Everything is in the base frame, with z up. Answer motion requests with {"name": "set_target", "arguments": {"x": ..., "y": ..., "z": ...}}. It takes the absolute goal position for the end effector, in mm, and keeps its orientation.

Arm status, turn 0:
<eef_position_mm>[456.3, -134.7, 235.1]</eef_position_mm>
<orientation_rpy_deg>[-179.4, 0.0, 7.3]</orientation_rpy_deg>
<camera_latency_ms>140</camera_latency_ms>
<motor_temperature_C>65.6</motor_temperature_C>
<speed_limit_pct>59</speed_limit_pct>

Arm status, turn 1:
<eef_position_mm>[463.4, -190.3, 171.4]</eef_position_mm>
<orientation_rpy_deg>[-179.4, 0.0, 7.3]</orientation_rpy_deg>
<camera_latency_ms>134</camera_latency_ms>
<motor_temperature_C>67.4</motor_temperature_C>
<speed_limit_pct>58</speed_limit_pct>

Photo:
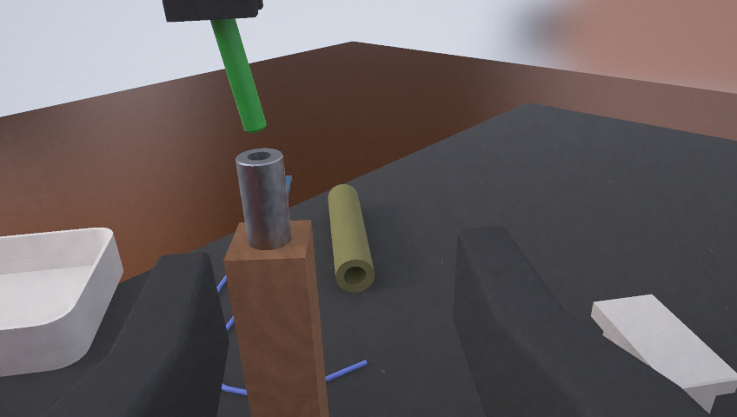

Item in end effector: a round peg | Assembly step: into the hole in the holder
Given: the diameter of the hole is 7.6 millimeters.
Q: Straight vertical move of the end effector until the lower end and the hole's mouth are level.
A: {"name": "set_target", "arguments": {"x": 463.4, "y": -190.3, "z": 162.9}}
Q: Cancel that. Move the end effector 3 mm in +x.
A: {"name": "set_target", "arguments": {"x": 466.4, "y": -190.3, "z": 171.4}}
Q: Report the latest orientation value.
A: [-179.4, 0.0, 7.3]
